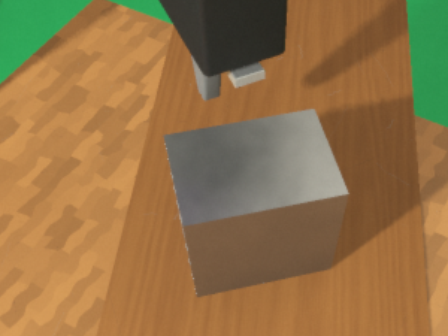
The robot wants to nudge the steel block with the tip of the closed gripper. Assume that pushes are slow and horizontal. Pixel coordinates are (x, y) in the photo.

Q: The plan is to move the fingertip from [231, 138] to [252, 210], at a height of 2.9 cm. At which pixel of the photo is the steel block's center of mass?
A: [253, 207]

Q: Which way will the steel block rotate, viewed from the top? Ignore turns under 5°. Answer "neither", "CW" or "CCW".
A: neither
